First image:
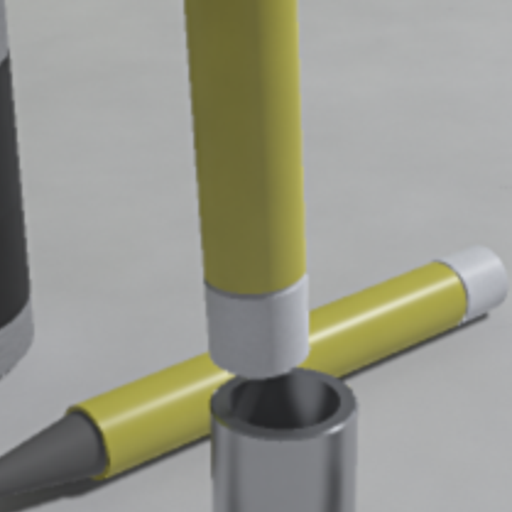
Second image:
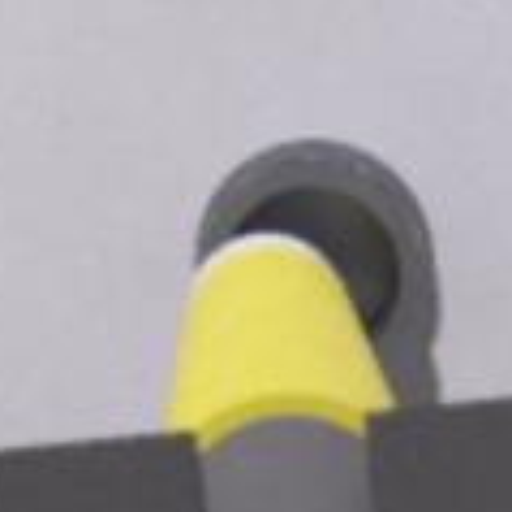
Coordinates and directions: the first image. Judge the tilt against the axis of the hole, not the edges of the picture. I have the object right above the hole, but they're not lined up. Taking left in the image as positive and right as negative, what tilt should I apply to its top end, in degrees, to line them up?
-2°

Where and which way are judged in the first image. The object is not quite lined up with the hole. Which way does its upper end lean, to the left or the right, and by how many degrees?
To the left, 2°

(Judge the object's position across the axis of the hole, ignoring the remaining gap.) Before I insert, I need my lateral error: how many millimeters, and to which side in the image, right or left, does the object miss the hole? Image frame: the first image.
3.7 mm, left

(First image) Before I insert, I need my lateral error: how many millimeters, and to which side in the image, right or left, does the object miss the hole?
3.7 mm, left

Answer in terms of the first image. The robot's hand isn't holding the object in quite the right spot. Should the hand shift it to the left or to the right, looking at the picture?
It should shift it to the right.

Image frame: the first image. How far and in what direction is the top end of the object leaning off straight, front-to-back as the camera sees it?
2° toward the camera

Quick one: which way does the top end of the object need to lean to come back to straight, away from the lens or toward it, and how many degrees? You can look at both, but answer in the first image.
Away from the lens, 2°

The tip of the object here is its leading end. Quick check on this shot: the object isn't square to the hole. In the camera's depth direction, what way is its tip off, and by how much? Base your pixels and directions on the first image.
Away from the camera, 2°

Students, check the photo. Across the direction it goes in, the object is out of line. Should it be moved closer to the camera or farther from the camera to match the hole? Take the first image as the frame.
Closer
